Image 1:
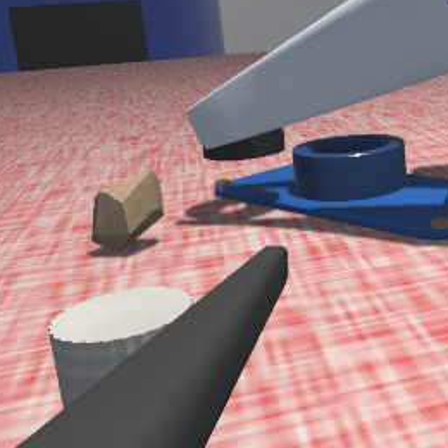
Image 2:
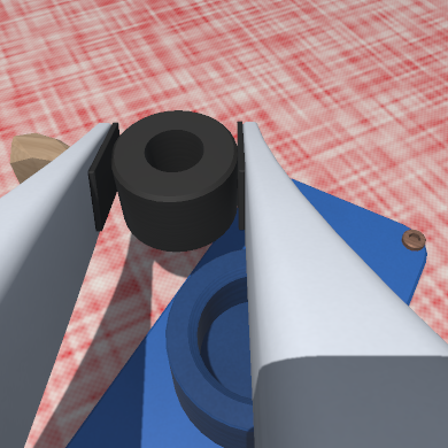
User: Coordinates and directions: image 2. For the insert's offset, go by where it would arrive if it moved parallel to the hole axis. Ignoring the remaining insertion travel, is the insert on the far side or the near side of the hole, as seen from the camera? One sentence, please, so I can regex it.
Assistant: It is on the far side.

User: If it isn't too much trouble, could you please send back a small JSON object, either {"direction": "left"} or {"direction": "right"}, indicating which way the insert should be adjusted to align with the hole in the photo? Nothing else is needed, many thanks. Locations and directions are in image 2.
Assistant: {"direction": "right"}
